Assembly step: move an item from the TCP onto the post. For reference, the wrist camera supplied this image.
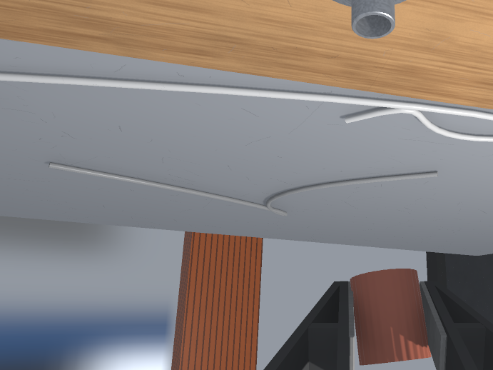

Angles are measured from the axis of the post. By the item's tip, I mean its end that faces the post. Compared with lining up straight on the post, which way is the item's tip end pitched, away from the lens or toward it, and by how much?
Away from the lens, 5°

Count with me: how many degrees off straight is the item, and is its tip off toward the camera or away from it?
5 degrees, away from the camera.

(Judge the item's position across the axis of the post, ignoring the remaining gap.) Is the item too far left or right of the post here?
right

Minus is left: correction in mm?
-1.3 mm

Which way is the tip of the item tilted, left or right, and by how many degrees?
Left, 7 degrees

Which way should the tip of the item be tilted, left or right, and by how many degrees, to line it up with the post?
Right, 7 degrees

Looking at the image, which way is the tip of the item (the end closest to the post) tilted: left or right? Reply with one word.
left
